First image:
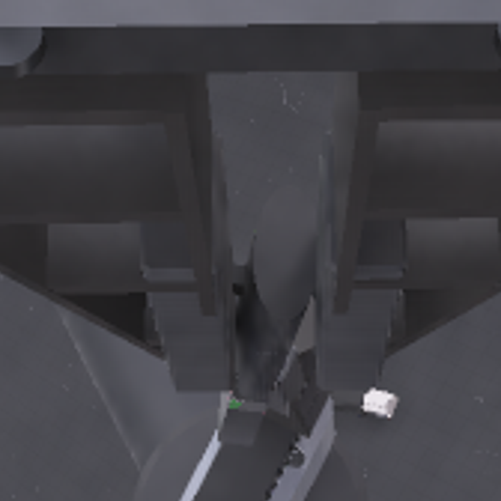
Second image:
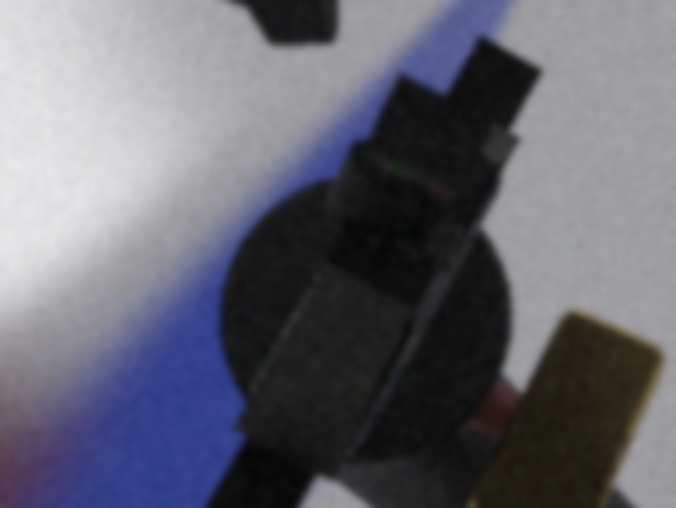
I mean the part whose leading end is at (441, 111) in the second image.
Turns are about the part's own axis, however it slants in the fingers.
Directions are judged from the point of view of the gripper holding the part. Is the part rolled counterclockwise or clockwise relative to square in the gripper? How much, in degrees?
5° clockwise

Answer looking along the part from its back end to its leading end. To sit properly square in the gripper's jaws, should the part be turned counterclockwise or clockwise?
counterclockwise
